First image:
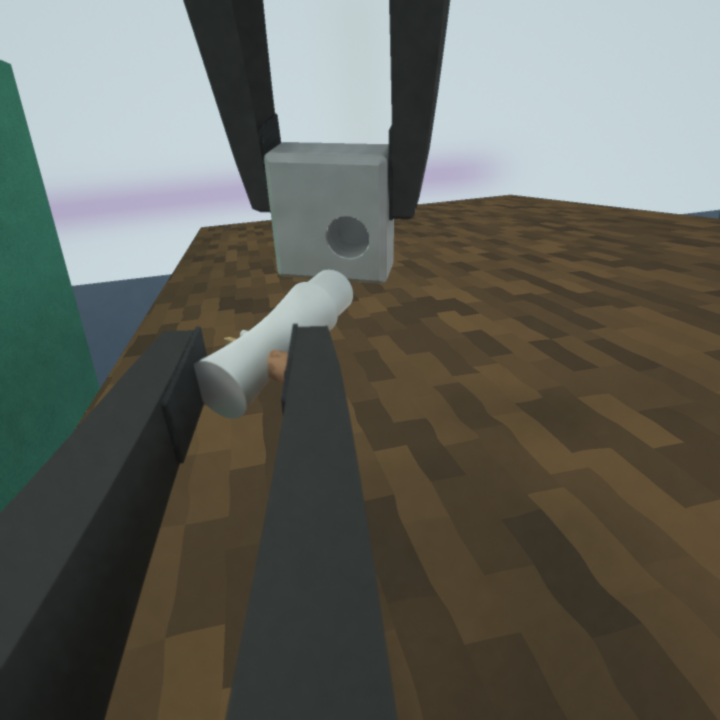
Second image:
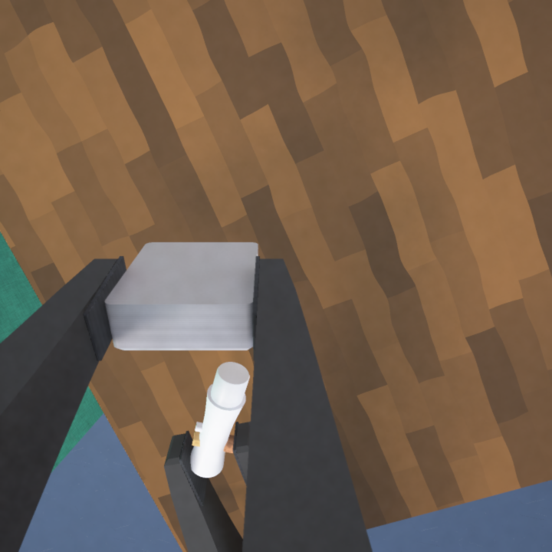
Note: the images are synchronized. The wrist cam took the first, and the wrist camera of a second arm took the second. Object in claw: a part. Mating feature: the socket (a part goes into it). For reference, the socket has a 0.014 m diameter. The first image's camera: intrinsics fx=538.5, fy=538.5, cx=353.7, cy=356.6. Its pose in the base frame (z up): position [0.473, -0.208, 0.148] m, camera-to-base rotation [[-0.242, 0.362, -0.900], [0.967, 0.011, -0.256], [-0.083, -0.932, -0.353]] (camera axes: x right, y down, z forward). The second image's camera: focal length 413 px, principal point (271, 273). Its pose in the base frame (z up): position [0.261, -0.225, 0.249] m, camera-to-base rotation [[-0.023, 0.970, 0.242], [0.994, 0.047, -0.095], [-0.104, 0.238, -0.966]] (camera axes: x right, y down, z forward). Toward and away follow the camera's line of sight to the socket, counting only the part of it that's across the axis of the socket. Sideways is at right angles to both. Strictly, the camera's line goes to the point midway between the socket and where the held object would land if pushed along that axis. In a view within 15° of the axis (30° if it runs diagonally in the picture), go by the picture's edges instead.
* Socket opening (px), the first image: (347, 238)
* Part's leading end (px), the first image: (334, 289)
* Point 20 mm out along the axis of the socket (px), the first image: (331, 264)
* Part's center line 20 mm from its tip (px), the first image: (294, 323)
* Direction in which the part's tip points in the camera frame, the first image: [0.47, -0.52, 0.71]
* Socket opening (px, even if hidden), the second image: (219, 307)
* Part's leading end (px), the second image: (233, 372)
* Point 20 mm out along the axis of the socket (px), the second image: (222, 356)
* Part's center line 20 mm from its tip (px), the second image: (221, 411)
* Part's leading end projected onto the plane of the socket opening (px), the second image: (230, 302)
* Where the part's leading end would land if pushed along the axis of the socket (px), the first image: (357, 247)

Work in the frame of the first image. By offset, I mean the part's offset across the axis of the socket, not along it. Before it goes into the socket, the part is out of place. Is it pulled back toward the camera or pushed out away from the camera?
Pushed out

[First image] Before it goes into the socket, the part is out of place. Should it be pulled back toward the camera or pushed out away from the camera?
Pulled back

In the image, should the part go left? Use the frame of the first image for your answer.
Yes

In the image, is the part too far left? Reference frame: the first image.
No

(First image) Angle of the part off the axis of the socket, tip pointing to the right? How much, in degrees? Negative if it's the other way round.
13

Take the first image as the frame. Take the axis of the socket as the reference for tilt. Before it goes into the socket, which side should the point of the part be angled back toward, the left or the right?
It should be angled back toward the left.

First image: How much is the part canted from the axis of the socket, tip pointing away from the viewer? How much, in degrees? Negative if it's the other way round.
-9

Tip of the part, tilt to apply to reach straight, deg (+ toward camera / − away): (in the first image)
-9°
